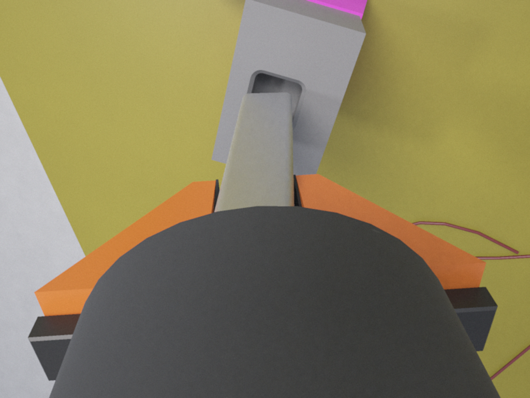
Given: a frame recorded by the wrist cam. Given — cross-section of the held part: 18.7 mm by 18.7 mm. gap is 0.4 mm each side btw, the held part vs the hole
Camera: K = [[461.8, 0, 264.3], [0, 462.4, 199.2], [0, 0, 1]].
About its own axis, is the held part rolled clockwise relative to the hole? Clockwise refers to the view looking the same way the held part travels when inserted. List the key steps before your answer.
Across its tip, its midline runs from (244, 116) to (290, 115)
Matched to the hole, that would run from (245, 110) to (290, 121)
So it's rolled about 17° counterclockwise
So: No
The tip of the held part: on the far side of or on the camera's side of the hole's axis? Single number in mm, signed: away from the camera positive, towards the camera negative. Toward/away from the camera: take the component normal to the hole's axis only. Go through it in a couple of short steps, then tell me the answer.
Tip at (267, 116), hole at (273, 102)
Gap along the axis ≈ 10.4 mm
Pushed straight in, it lands at (270, 107)
Its miss has a component of 5.4 px away from the camera
Scale that way ≈ 2.38 px/mm
Offset = 5.4 / 2.38 = 2.3 mm
So: +2.3
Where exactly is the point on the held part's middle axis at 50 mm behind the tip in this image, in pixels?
(261, 179)
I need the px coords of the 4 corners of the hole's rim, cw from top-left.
(256, 72), (303, 86), (290, 130), (245, 117)
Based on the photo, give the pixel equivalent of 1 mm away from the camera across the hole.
2.4
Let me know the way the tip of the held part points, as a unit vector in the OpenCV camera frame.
[0.04, -0.53, 0.85]
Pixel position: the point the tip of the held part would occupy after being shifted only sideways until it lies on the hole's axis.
(270, 111)
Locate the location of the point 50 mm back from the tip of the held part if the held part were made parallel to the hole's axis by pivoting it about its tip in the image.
(248, 176)
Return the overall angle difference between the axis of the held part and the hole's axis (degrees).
4°
